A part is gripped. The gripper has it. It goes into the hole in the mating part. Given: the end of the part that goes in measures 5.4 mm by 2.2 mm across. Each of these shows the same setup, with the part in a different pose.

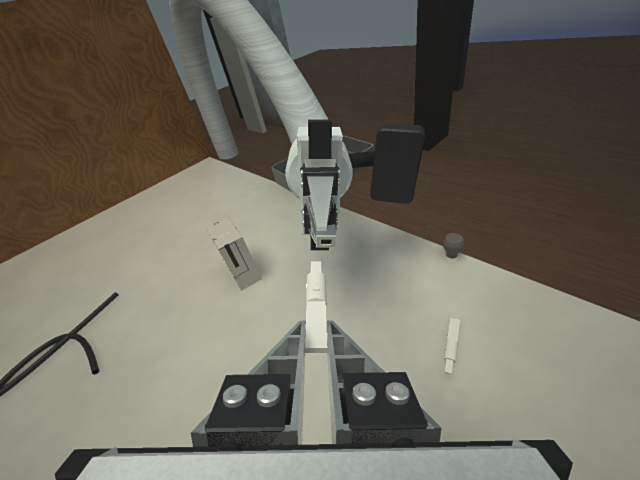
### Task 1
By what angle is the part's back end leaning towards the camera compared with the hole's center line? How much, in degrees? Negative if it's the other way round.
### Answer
0.0

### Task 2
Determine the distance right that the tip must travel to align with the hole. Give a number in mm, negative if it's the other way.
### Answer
5.9

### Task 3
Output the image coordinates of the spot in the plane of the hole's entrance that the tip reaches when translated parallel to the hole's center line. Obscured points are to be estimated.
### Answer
[315, 242]

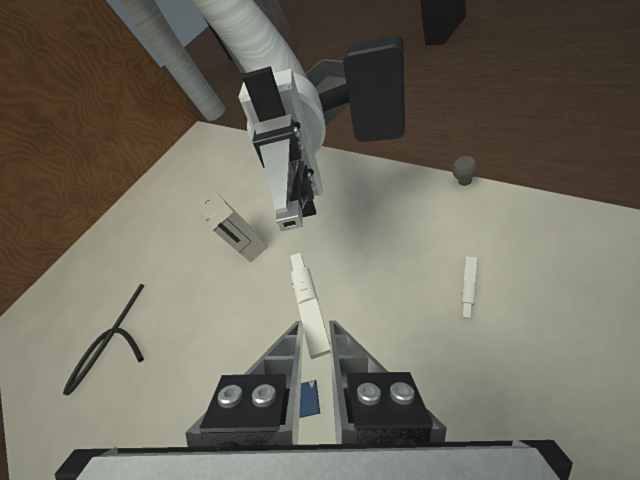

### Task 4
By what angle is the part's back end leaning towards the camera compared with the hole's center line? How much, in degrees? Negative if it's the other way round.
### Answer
2.4

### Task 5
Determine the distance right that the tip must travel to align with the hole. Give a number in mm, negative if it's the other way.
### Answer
-3.1

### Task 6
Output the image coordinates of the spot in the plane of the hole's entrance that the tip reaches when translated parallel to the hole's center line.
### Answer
[295, 239]

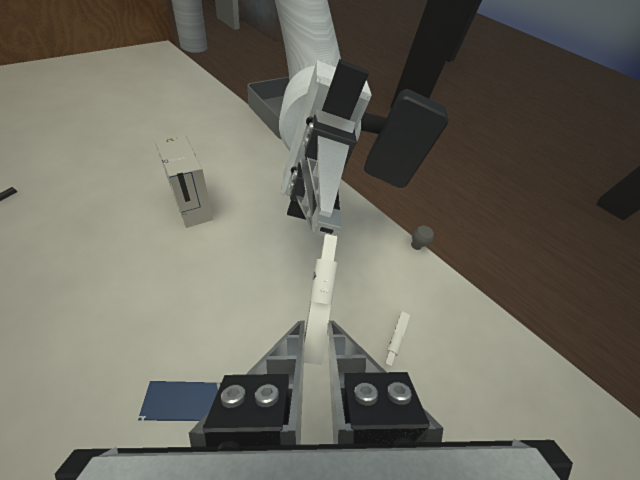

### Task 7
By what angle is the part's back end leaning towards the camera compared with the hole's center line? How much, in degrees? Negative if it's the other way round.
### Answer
-31.2

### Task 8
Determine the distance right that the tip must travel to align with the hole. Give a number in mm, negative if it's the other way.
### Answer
-1.9

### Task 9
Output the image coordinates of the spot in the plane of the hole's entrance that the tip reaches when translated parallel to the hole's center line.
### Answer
[330, 222]

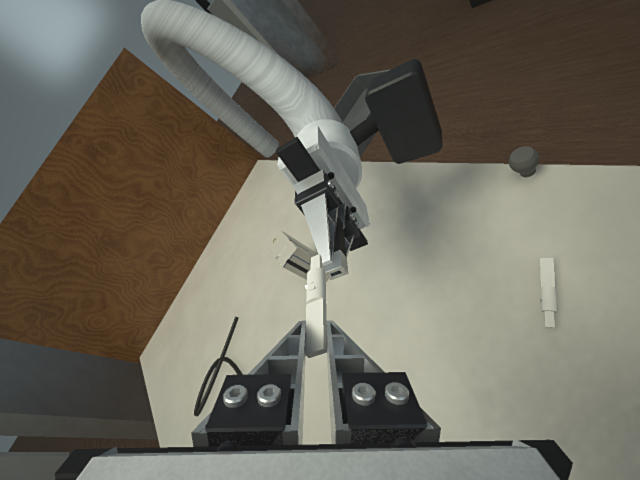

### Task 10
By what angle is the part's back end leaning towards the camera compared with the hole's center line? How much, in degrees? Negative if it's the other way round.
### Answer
4.5

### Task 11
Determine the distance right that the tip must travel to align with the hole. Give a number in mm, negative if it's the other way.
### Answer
10.0

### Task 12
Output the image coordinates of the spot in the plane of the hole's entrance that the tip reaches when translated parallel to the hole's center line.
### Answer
[316, 252]

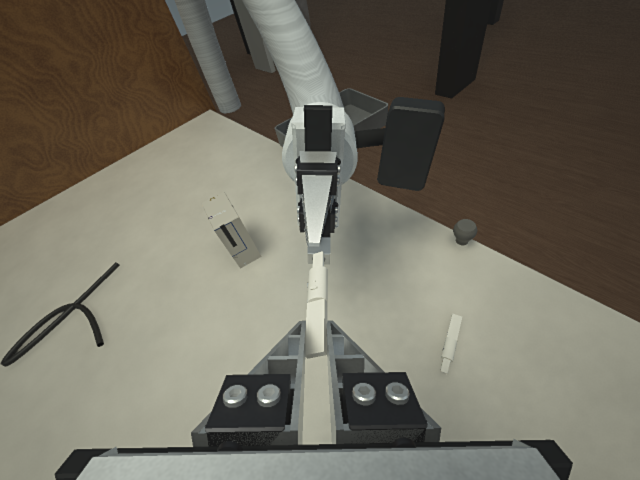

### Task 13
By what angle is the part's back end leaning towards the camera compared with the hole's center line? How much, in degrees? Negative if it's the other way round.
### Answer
0.2

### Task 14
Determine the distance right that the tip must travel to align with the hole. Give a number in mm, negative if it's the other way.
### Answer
0.1

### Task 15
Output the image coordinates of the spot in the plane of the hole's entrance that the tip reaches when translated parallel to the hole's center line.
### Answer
[318, 253]

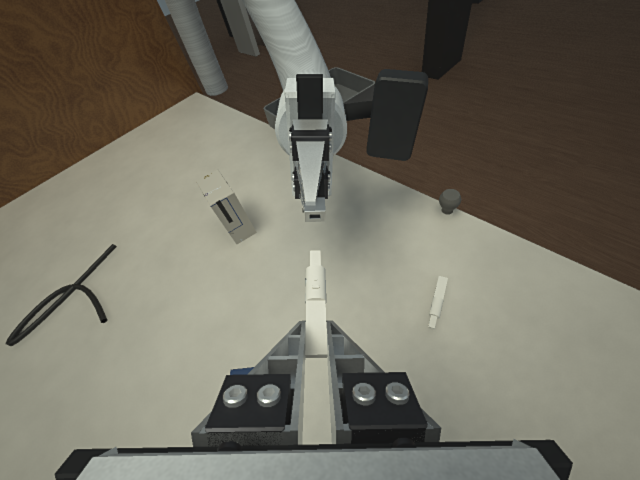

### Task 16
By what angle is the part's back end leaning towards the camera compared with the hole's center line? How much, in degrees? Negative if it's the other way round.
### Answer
0.0

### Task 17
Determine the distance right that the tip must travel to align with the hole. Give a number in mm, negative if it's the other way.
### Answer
0.0

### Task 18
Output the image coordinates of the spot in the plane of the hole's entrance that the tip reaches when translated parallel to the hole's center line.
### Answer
[315, 216]

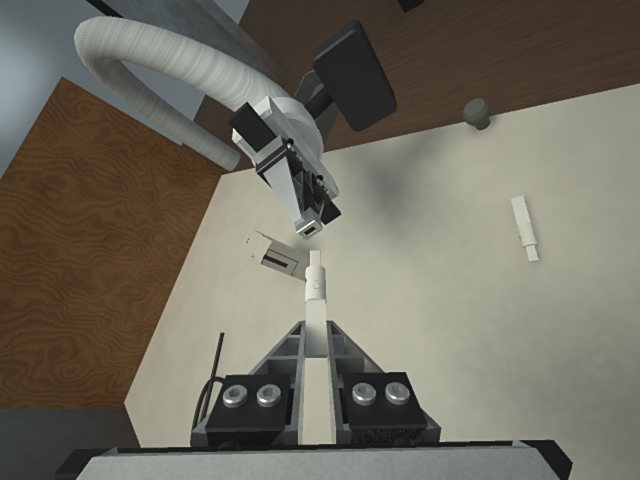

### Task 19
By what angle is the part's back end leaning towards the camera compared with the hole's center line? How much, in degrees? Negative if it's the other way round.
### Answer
-3.5

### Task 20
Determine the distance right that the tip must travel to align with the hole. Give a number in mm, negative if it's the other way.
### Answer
-0.1

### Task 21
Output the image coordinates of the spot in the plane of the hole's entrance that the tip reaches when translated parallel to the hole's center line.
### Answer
[311, 235]

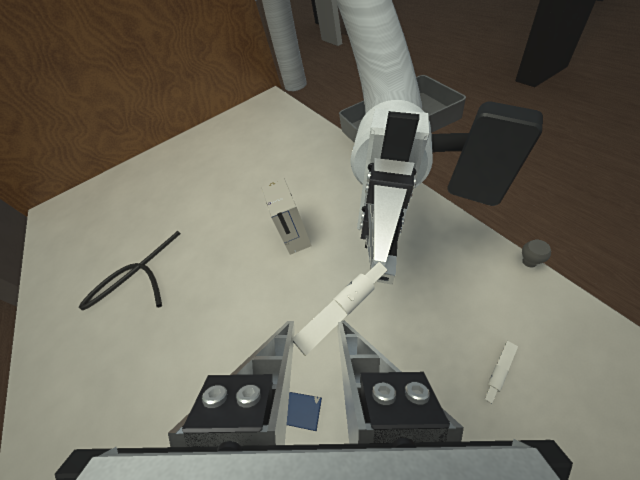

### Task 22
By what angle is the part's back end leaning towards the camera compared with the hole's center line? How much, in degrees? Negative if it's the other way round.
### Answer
-1.0

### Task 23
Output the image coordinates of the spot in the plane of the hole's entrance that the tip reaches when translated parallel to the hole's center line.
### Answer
[383, 263]
